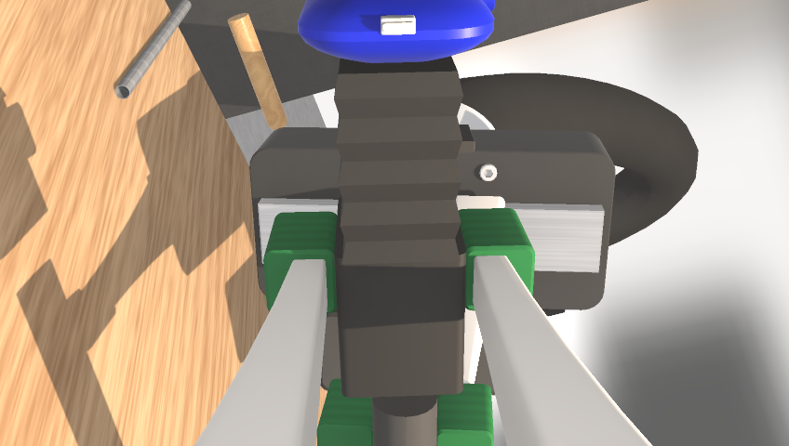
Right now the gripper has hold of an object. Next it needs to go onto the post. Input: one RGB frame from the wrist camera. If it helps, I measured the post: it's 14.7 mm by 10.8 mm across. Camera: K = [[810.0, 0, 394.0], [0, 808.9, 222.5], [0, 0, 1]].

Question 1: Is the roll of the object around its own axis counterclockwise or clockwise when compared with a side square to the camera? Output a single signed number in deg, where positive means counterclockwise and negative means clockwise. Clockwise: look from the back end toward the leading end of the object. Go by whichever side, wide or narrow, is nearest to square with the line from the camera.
2
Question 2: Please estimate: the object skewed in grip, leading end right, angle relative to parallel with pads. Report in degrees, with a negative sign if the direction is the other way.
1
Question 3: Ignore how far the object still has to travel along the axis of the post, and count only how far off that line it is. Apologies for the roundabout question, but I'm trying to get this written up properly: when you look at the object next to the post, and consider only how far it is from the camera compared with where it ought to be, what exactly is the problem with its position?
It's too close to the camera
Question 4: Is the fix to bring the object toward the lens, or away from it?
Away from the lens, 1 mm.
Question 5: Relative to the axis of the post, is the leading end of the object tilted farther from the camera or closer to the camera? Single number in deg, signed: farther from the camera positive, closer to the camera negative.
1
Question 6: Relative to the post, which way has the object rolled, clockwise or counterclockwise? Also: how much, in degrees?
0°
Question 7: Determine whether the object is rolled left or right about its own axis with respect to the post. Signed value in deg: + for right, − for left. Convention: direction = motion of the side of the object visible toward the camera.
0
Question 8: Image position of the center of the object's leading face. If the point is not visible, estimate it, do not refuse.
(399, 355)
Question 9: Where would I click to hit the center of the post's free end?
(404, 389)
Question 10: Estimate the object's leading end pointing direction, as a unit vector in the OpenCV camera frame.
[0.02, 0.91, 0.42]
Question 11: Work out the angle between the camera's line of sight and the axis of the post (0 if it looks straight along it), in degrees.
55
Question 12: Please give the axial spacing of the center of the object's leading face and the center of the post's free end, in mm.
8
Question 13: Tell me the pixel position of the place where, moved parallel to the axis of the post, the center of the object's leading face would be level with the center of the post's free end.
(400, 395)
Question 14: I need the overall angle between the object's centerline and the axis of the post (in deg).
1
